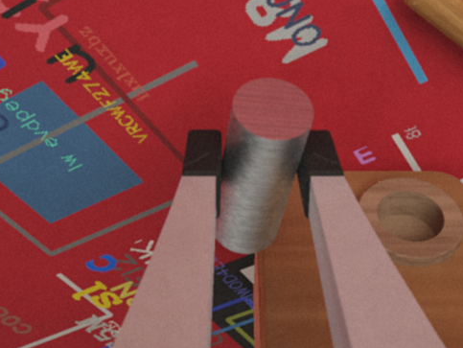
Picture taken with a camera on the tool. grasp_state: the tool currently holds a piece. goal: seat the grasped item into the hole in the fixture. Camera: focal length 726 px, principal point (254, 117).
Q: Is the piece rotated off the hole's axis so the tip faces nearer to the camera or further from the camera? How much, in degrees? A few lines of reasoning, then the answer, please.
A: Tip at (244, 224)
30 mm back along its center line: (263, 148)
If it were straight, that would be at (246, 133)
The difference has a component of 10.8 px nearer to the camera
At about 3.25 px/mm, that's 10.8 / 3.25 = 3.3 mm
Its tail end leans asin(3.3 / 30) = 6° that way, so its tip points further from the camera
Answer: further, 6°
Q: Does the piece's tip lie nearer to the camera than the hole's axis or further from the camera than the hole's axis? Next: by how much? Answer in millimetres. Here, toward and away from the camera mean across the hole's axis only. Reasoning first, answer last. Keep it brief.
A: Tip at (244, 224), hole at (410, 215)
Gap along the axis ≈ 9.8 mm
Pushed straight in, it lands at (244, 249)
Its miss has a component of 60.0 px nearer to the camera
Scale that way ≈ 2.98 px/mm
Offset = 60.0 / 2.98 = 20.1 mm
Answer: nearer, 20.1 mm
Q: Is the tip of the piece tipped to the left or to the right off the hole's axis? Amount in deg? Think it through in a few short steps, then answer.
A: Tip at (244, 224)
30 mm back along its center line: (263, 148)
If it were straight, that would be at (246, 133)
The difference has a component of 20.0 px to the right
At about 4.65 px/mm, that's 20.0 / 4.65 = 4.3 mm
Its tail end leans asin(4.3 / 30) = 8° that way, so its tip points to the left
Answer: left, 8°
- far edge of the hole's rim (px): (411, 191)
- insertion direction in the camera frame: [-0.02, 0.75, 0.66]
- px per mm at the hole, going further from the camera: 2.8
